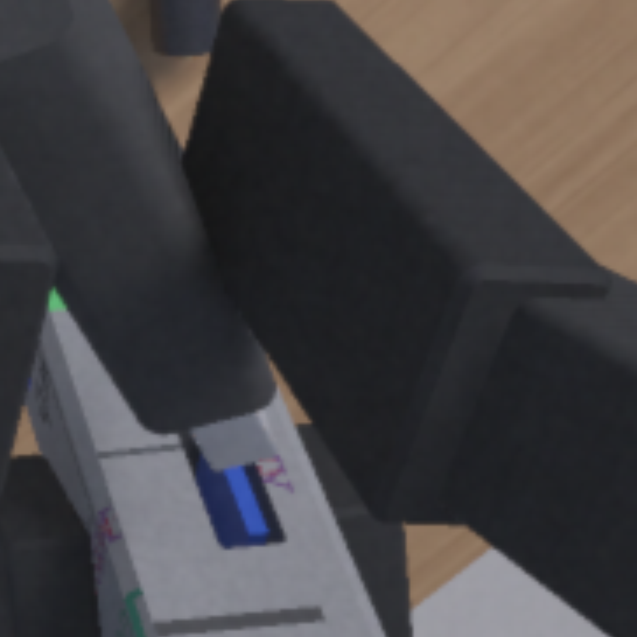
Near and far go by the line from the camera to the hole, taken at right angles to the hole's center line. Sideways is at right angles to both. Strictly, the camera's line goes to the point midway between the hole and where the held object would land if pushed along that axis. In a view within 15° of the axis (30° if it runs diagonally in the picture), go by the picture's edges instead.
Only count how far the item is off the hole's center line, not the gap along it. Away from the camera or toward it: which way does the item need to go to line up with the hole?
away

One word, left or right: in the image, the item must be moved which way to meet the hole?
right

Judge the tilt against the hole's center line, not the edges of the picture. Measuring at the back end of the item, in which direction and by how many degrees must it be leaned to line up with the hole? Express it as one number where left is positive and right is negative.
-19°

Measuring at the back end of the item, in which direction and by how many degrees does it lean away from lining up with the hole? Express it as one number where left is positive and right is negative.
+19°

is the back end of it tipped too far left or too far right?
left

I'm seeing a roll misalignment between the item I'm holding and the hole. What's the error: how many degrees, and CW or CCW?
2° CW

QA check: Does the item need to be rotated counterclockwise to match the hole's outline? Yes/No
Yes
